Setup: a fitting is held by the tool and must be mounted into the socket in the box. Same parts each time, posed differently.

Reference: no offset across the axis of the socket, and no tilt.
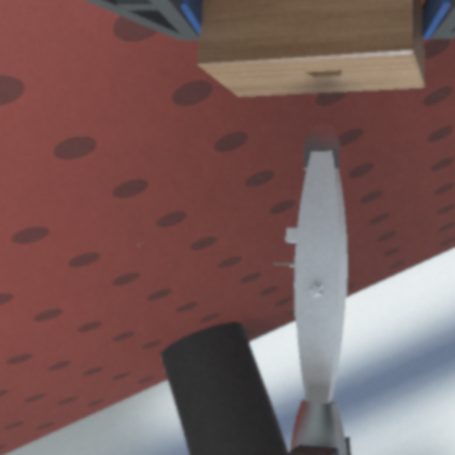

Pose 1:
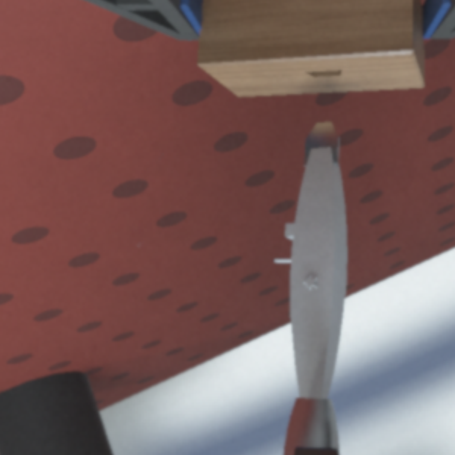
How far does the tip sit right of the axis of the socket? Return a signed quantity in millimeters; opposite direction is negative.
0
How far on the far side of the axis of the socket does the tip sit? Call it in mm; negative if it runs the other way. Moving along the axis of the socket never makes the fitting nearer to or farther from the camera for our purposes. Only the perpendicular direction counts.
+2
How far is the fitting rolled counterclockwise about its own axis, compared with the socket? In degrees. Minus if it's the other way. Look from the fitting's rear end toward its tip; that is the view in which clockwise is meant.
+8
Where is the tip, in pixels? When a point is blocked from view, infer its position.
(325, 123)
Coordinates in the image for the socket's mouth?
(325, 73)
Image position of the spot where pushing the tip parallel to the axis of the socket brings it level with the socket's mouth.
(326, 76)

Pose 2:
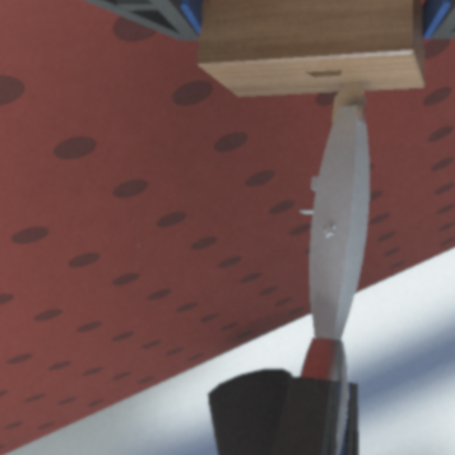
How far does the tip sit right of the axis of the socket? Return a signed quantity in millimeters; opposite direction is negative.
+6
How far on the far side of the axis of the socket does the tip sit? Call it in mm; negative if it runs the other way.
+5
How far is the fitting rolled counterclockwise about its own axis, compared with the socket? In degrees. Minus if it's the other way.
+17
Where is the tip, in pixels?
(354, 83)
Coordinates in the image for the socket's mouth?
(325, 73)
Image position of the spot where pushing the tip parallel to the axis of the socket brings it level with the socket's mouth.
(354, 82)

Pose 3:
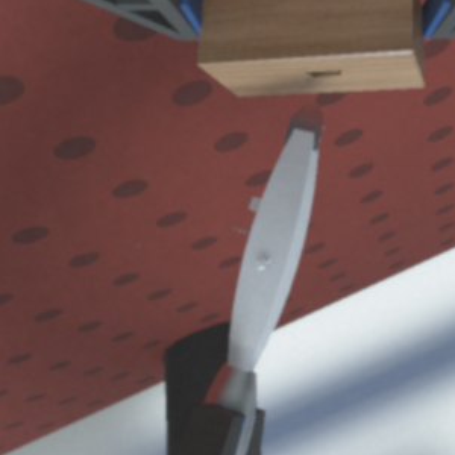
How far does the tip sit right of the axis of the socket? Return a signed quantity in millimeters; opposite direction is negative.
-2
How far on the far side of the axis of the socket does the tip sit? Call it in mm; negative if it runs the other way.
-1
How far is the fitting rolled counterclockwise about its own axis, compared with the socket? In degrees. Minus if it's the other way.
+2
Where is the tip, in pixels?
(314, 105)
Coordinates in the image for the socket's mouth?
(325, 73)
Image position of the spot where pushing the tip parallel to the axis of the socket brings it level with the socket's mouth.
(315, 71)

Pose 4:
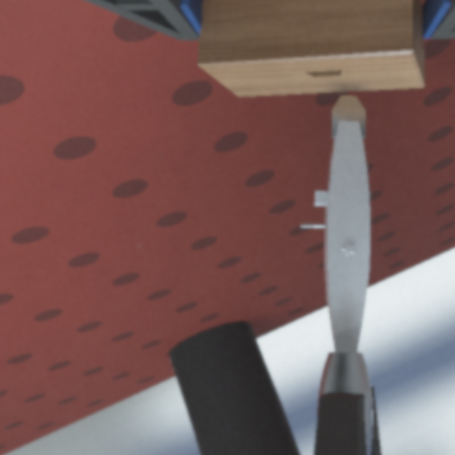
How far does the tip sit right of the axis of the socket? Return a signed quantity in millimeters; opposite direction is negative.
+4
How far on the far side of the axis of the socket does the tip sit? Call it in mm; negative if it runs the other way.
+7
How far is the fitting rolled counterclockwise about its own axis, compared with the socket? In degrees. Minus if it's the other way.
-18
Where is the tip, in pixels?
(348, 96)
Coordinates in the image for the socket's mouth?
(325, 73)
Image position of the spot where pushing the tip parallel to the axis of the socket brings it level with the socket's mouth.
(348, 84)

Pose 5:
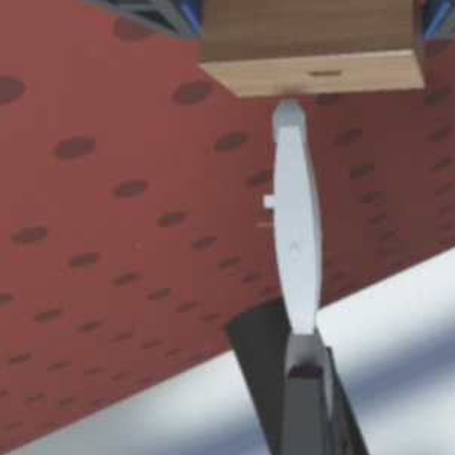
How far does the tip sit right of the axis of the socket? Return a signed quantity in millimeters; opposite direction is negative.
-7
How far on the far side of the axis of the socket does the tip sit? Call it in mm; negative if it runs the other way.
+9
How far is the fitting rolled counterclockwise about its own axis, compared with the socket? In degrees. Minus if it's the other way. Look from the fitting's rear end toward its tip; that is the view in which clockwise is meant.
-2
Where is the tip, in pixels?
(289, 99)
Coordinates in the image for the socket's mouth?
(325, 73)
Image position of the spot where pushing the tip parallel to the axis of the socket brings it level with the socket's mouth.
(289, 86)

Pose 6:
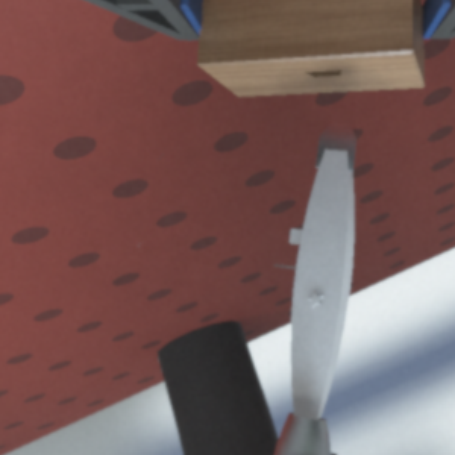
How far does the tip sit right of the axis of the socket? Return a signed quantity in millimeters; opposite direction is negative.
+3
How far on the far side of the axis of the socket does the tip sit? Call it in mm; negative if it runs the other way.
-9
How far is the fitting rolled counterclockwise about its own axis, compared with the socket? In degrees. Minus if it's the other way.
0
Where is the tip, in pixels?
(341, 121)
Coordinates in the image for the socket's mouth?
(325, 73)
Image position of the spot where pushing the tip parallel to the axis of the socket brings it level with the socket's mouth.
(342, 58)

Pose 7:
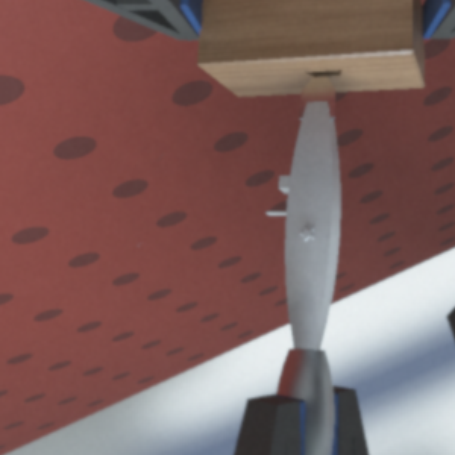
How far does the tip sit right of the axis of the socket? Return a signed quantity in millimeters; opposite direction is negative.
-1
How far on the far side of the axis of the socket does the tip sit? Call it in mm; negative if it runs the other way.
-1
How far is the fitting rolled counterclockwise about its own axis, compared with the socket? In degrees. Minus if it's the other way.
+1
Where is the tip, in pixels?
(320, 78)
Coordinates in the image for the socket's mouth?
(325, 73)
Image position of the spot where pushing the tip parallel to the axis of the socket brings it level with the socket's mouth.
(321, 71)
